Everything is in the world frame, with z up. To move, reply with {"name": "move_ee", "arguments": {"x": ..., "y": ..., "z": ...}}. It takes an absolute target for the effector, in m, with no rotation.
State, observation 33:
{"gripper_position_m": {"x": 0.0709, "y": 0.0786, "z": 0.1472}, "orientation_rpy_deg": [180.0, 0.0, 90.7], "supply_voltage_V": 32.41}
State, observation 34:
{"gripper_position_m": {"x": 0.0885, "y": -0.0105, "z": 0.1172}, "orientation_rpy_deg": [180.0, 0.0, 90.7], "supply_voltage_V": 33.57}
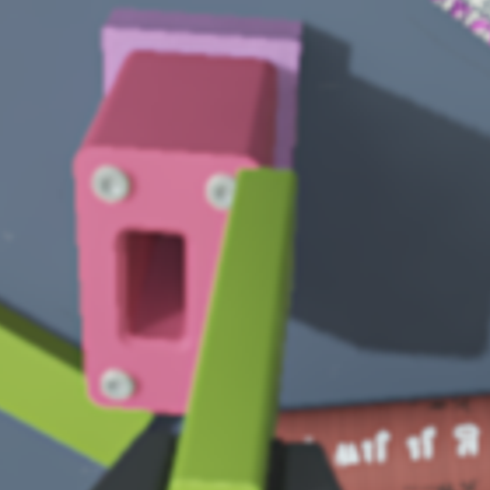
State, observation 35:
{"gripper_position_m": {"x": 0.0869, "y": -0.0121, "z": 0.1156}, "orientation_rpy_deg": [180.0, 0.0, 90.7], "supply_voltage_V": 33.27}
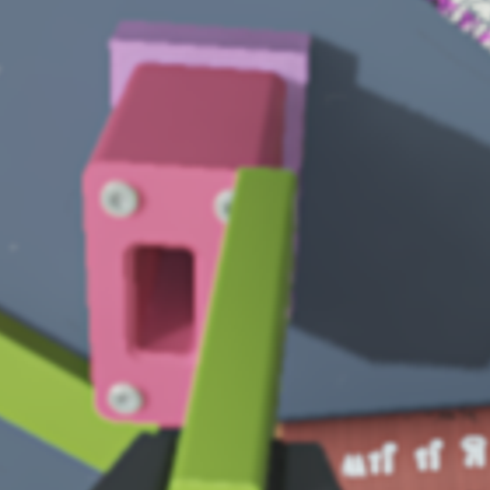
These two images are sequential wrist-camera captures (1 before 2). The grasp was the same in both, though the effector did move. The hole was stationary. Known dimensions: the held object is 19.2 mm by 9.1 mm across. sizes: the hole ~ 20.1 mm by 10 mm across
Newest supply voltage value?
33.27 V

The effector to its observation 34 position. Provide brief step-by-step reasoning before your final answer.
Now at {"x": 0.0869, "y": -0.0121, "z": 0.1156}
Move by {"x": 0.0016, "y": 0.0016, "z": 0.0016}
x: 0.0869 + 0.0016 = 0.0885
y: -0.0121 + 0.0016 = -0.0105
z: 0.1156 + 0.0016 = 0.1172
Answer: {"name": "move_ee", "arguments": {"x": 0.0885, "y": -0.0105, "z": 0.1172}}
